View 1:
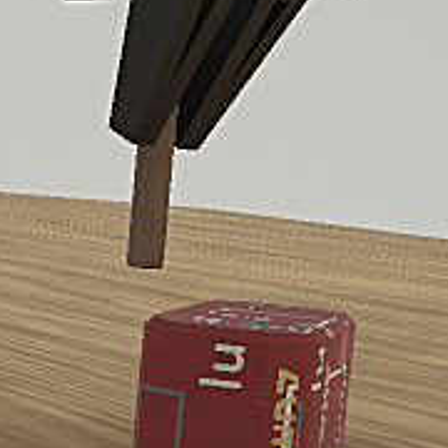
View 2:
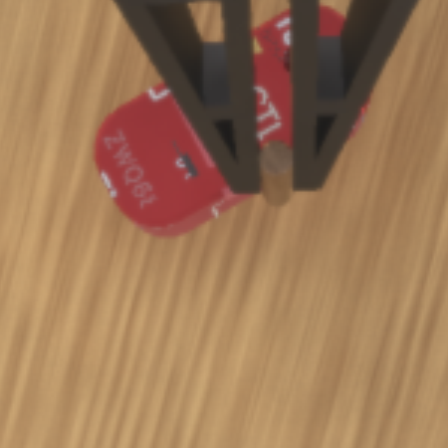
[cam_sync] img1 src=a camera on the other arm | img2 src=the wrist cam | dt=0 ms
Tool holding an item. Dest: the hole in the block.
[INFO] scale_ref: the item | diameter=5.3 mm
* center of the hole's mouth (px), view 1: (257, 324)
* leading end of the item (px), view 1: (144, 267)
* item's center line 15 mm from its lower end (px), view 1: (154, 161)
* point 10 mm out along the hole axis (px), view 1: (265, 248)
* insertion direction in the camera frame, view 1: [-0.09, 0.98, 0.17]
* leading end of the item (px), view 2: (277, 192)
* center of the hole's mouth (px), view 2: (298, 59)
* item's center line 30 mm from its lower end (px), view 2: (276, 163)
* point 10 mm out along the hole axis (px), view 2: (299, 44)
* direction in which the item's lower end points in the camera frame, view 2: [0.04, -0.11, 0.99]
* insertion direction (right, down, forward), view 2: [0.04, -0.11, 0.99]
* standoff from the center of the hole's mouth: 5.0 mm
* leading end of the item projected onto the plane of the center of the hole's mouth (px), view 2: (277, 196)
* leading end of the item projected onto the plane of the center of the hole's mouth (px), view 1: (141, 302)
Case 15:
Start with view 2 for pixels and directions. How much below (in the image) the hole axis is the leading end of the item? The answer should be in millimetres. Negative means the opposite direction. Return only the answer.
24.4
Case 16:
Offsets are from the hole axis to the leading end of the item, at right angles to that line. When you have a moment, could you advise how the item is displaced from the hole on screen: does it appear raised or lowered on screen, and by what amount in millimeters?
Lowered, 24.4 mm
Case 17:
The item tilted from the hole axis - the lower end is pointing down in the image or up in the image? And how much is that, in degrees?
0°
